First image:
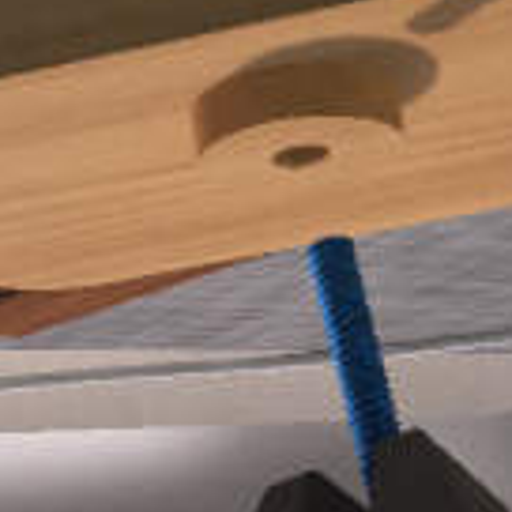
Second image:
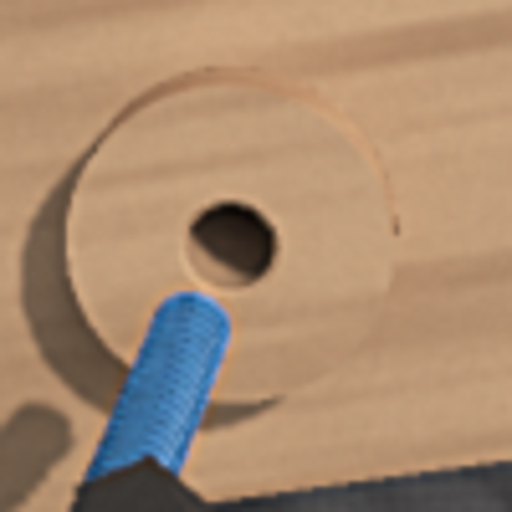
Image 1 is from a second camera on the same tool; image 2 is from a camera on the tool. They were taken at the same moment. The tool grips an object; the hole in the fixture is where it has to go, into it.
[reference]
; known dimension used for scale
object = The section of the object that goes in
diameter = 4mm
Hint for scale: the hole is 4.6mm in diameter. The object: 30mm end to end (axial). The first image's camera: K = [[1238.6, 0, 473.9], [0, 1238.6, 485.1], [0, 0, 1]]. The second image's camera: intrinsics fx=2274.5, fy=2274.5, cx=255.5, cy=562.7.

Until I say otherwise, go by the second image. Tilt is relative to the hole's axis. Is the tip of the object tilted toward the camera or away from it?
toward
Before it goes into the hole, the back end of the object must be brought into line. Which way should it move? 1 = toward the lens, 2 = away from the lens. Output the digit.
1
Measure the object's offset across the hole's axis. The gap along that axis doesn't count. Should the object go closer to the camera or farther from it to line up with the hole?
Closer
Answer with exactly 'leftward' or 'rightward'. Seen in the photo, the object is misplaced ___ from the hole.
leftward
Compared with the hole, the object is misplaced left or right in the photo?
Left
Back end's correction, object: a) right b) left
a
